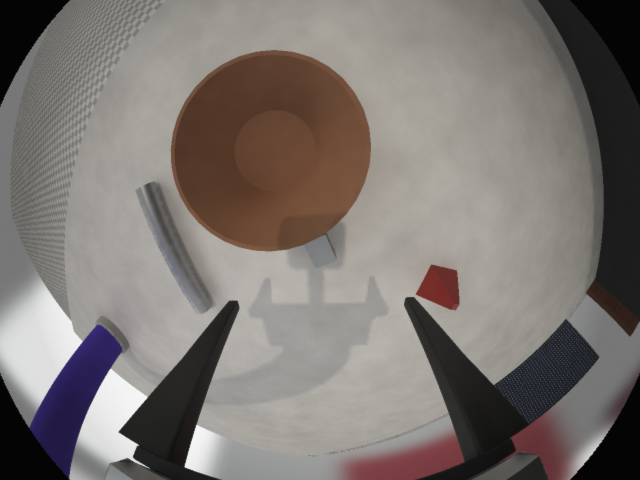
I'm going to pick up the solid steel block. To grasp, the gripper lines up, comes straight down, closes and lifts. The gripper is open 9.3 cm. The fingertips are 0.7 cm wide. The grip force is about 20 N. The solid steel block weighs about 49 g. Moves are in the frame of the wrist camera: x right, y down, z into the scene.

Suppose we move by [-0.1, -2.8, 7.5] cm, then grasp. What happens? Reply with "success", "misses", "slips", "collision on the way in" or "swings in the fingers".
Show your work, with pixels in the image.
Open fingertips: [267, 249] and [372, 247]
Their height above the table: 0.5 cm
Way in: clear.
The fingers overlap it by 0.6 cm from their tips.
Width at the pads: 2.3 cm
Once gripped, the pads press on it about 20° from head-on.
Weight: about 49 g
Center of mass: [320, 249], 0.1 cm horizontally from the middle of where it's gripped
The pads can hold that.
Answer: success

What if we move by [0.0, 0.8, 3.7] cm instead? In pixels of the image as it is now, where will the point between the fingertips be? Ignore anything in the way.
[321, 301]

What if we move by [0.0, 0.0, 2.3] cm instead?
[321, 295]

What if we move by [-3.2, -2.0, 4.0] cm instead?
[276, 261]

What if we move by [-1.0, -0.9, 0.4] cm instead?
[303, 288]

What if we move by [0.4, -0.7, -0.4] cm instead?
[329, 296]

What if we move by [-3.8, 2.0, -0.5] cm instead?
[253, 340]

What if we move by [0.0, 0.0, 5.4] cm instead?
[321, 285]

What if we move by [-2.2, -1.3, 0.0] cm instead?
[280, 281]
